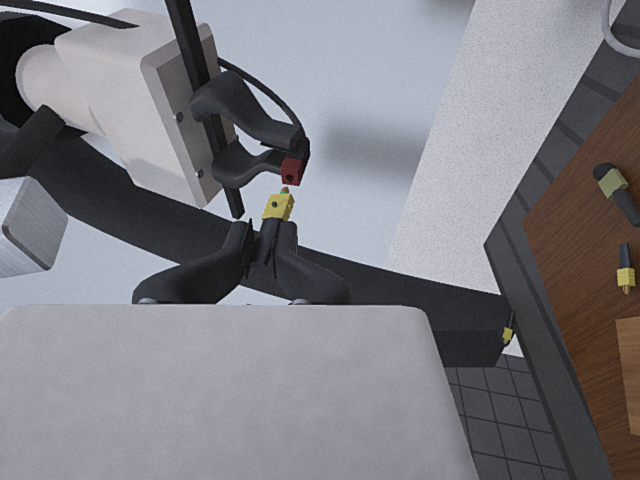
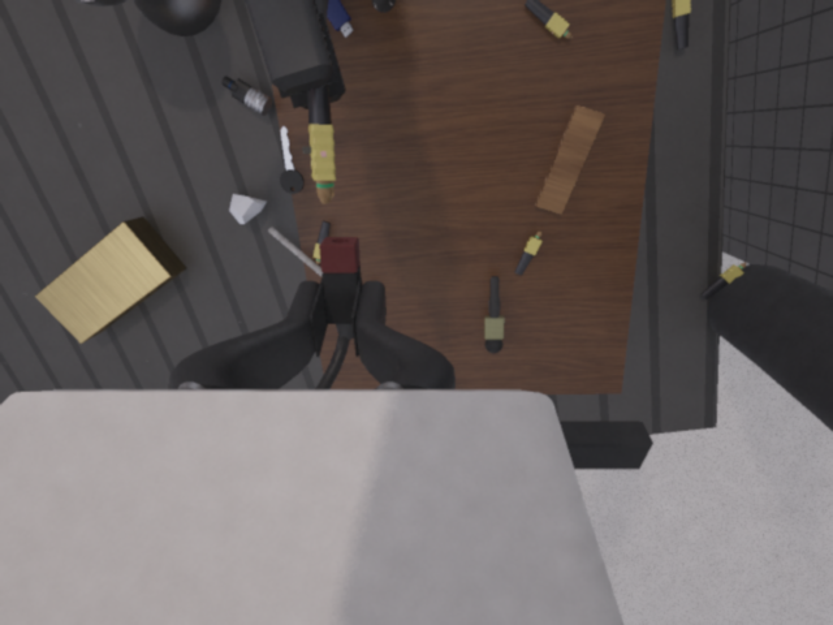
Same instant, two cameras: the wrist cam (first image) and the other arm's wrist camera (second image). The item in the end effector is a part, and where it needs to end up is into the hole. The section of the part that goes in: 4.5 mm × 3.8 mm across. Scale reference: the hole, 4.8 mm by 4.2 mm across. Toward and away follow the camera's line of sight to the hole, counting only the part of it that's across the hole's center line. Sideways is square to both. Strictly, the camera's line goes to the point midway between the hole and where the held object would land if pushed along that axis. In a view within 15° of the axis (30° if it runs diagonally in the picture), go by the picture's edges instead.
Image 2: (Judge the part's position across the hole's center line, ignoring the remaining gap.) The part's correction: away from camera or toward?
Toward the camera.

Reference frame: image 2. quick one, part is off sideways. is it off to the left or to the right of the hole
to the left

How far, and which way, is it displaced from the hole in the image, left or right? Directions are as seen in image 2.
3 mm left

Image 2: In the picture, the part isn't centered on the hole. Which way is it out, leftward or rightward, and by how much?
Leftward, 3 mm
